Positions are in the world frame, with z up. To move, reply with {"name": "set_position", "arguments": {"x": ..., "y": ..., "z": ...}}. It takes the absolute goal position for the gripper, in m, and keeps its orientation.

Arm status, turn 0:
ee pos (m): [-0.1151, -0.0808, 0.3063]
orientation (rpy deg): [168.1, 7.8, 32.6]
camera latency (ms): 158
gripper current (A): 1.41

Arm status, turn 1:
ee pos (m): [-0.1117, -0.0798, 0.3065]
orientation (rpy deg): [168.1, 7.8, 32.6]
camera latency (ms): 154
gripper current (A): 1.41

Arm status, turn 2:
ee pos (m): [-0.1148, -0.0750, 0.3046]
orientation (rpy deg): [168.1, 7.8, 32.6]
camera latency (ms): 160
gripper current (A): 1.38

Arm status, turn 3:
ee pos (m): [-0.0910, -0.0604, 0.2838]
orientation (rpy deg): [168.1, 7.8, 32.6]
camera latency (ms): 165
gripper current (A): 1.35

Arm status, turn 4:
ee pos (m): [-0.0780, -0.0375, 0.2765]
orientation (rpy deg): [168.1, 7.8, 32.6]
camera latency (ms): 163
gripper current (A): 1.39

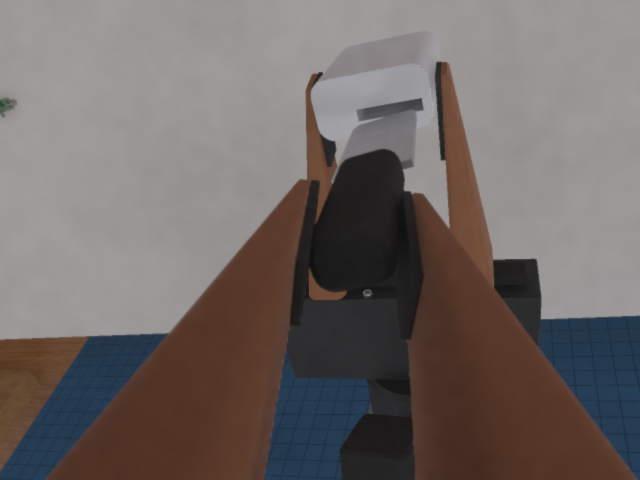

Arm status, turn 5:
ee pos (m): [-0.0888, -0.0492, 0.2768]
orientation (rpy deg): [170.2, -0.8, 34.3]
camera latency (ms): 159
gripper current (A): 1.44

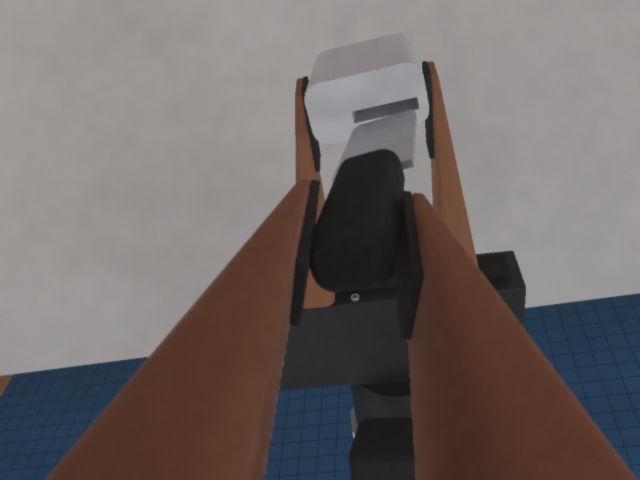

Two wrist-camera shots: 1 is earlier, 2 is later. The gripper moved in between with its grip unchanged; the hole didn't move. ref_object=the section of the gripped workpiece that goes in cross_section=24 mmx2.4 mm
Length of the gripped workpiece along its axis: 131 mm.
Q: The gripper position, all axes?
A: [-0.0888, -0.0492, 0.2768]
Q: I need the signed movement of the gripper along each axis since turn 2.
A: [0.0260, 0.0258, -0.0278]
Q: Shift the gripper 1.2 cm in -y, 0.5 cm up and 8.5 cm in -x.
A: {"name": "set_position", "arguments": {"x": -0.1738, "y": -0.0612, "z": 0.2818}}
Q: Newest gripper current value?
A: 1.44 A
